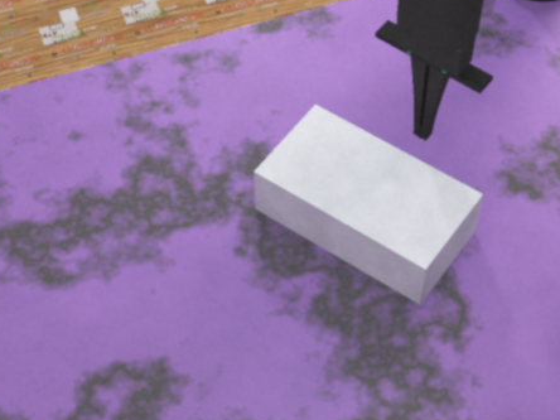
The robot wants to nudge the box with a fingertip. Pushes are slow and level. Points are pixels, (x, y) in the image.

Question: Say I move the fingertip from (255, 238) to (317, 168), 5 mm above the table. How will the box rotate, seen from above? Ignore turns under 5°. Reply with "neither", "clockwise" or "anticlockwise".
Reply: clockwise
